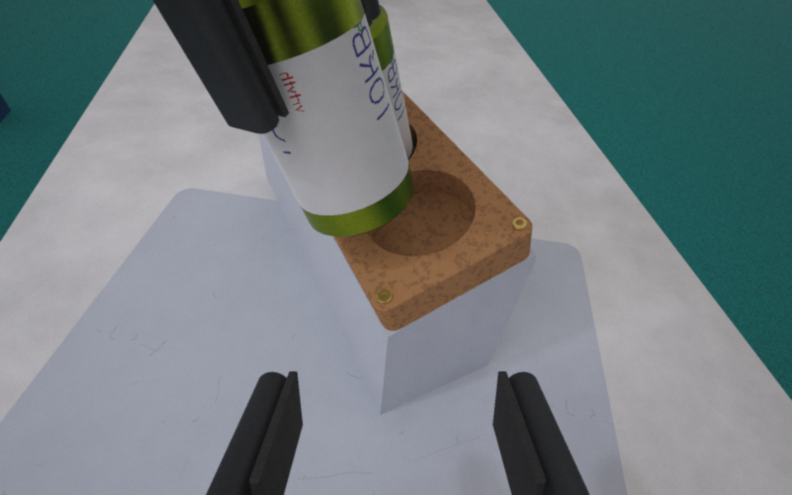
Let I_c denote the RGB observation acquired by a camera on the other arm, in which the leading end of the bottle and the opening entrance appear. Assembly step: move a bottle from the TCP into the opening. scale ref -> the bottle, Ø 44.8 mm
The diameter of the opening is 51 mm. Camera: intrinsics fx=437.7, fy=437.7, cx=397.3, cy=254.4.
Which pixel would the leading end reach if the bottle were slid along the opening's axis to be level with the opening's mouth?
(374, 236)
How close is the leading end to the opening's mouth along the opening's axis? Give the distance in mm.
22.8 mm
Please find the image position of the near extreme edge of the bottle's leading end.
(367, 232)
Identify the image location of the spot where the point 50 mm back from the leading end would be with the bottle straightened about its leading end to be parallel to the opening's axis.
(323, 95)
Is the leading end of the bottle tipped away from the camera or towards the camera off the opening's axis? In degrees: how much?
towards, 13 deg
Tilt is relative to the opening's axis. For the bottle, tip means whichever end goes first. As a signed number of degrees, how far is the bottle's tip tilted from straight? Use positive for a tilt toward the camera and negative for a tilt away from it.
+13°
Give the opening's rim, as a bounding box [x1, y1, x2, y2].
[363, 169, 475, 256]
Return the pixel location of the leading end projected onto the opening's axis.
(410, 173)
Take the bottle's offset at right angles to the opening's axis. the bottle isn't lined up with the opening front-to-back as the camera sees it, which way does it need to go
back, away from the camera
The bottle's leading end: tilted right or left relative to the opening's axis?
right
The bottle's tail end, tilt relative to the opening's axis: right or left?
left
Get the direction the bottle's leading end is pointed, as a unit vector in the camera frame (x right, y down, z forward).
[0.27, 0.71, 0.65]
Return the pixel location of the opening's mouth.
(418, 209)
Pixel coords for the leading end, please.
(362, 202)
